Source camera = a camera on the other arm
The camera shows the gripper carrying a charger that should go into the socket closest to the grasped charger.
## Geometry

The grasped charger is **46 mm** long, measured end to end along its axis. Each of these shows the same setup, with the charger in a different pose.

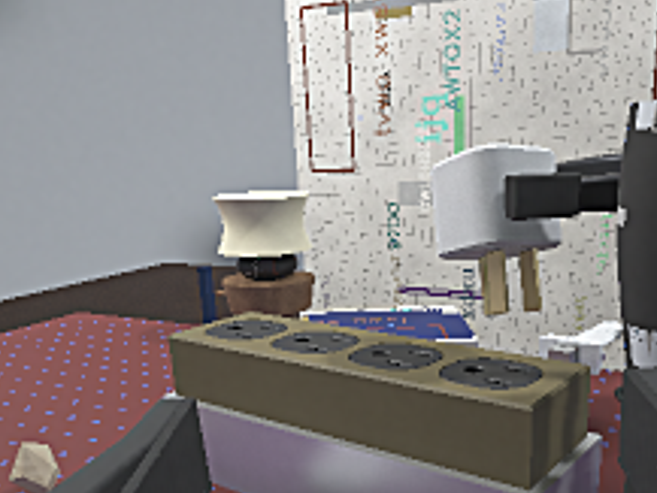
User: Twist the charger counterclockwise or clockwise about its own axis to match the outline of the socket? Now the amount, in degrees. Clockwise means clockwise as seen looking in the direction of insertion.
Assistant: 21° counterclockwise
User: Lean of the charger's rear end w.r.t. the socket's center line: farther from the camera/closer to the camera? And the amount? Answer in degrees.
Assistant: 15° farther
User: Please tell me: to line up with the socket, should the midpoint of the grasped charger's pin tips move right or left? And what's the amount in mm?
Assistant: 4 mm left
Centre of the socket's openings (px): (490, 372)
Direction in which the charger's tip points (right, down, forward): [0.09, 0.99, 0.05]

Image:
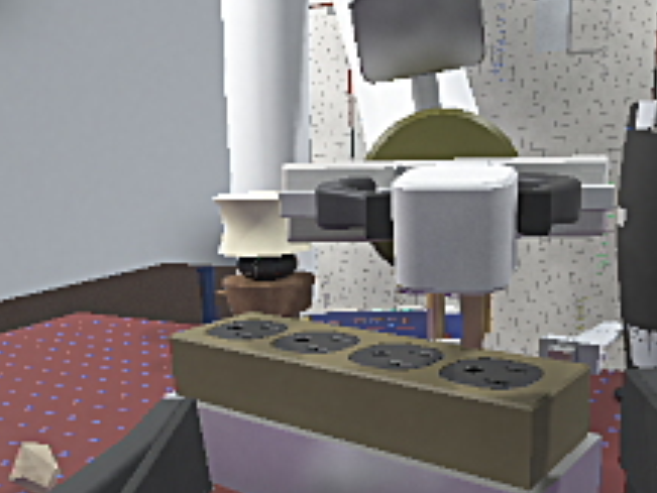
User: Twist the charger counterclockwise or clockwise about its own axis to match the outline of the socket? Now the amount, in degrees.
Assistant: 20° clockwise
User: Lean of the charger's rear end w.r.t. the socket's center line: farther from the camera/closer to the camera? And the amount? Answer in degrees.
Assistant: 6° closer
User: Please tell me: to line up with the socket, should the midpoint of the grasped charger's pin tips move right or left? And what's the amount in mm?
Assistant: 10 mm right
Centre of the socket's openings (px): (490, 372)
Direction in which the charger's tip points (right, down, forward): [0.04, 0.91, 0.41]

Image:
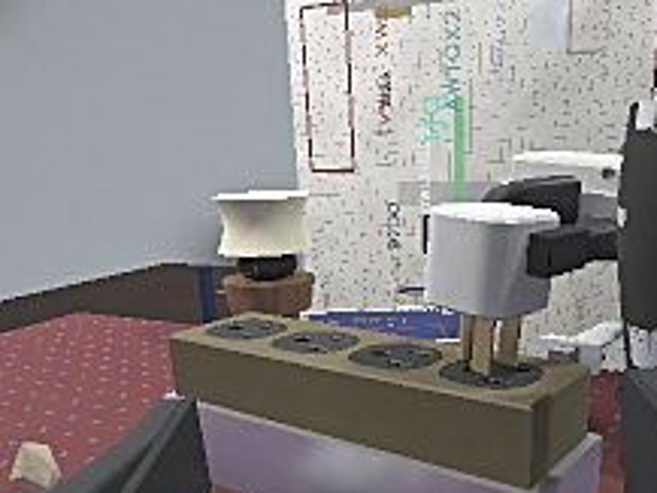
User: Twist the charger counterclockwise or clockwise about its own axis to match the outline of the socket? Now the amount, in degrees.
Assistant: 9° counterclockwise
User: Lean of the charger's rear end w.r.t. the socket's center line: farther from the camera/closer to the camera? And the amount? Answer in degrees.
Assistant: 1° closer
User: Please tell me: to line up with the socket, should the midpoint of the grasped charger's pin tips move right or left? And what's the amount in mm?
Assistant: 3 mm right
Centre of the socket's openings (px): (490, 372)
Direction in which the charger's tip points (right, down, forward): [-0.05, 0.94, 0.34]

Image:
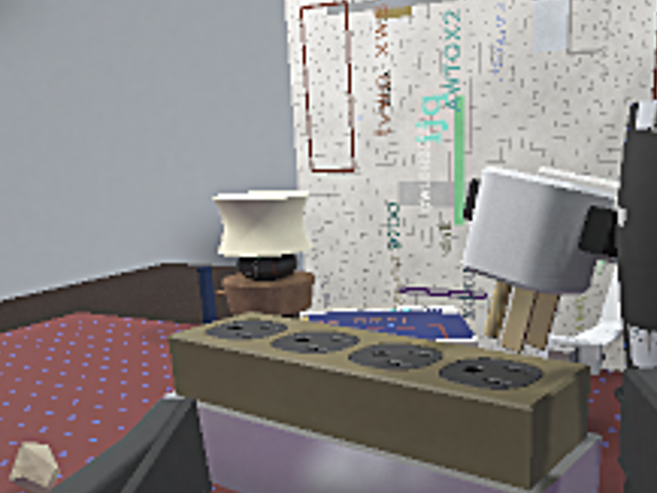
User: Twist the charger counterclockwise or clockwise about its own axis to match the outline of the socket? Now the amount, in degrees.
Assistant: 7° counterclockwise
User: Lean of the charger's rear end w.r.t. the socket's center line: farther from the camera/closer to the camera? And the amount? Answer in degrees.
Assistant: 3° farther
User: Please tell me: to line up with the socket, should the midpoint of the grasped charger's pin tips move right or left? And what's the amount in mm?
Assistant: 5 mm left
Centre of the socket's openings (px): (490, 372)
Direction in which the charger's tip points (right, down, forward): [-0.20, 0.93, 0.29]

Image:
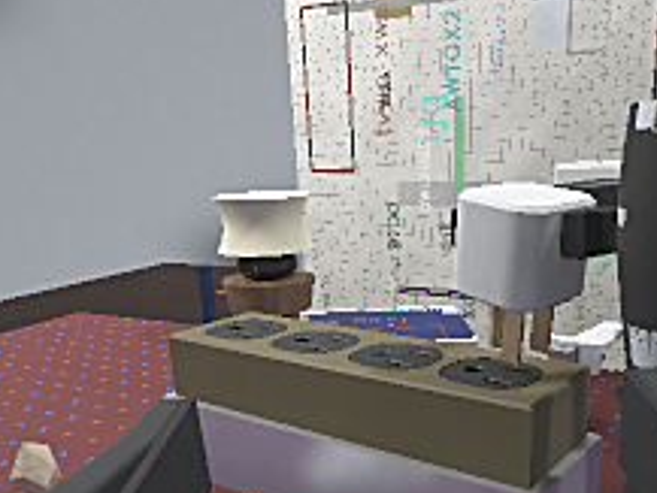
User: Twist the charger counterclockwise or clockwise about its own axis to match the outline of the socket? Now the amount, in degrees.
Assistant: 14° counterclockwise
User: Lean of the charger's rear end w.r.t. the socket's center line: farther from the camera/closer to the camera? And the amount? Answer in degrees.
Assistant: 6° closer
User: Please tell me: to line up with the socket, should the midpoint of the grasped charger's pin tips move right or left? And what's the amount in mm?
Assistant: 6 mm left
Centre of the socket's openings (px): (490, 372)
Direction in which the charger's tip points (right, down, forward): [-0.02, 0.91, 0.42]

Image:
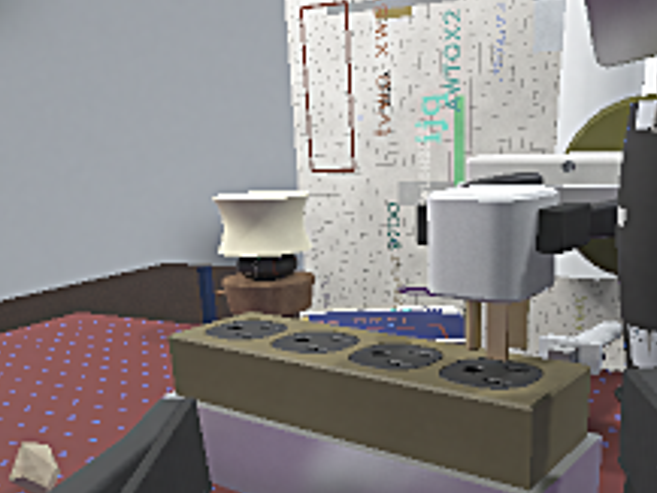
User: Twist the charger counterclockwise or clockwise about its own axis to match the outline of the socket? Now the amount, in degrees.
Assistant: 0°
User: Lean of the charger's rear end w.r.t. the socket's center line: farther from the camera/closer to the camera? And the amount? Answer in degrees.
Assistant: 0°
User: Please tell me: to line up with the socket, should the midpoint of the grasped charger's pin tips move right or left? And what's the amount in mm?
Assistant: 0 mm
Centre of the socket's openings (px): (490, 372)
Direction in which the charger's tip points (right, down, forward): [0.03, 0.95, 0.32]

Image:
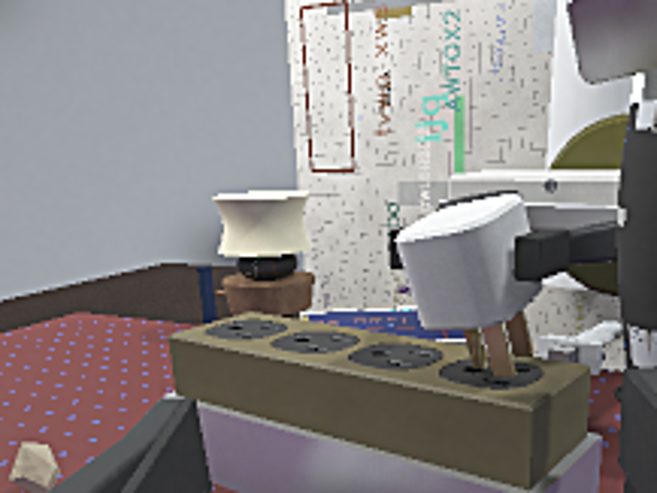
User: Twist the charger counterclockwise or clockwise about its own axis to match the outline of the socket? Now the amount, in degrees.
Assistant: 0°
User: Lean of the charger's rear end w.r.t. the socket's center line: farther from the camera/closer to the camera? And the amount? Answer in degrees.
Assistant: 4° closer
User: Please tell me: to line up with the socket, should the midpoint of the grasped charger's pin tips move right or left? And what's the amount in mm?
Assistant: 2 mm left
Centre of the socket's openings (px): (490, 372)
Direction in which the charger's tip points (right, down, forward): [0.29, 0.89, 0.34]

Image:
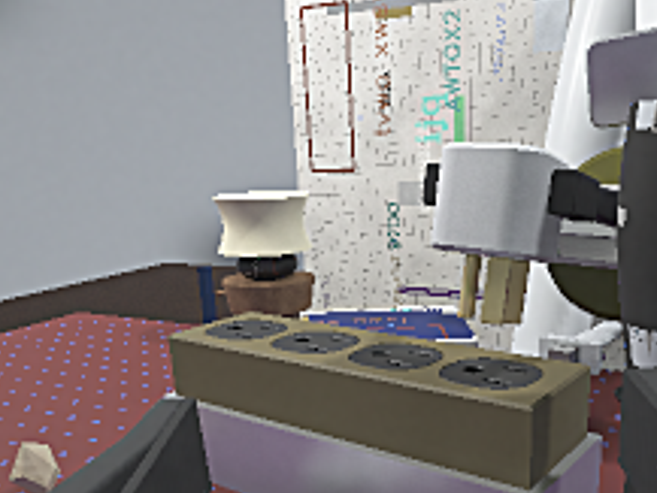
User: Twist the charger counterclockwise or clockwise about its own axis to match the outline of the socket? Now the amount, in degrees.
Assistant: 2° clockwise
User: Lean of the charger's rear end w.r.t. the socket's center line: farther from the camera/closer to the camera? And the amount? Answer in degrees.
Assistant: 10° farther
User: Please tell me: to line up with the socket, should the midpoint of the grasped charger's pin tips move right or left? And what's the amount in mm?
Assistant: 2 mm right
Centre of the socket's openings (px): (490, 372)
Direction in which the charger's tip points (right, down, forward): [-0.12, 0.98, 0.17]
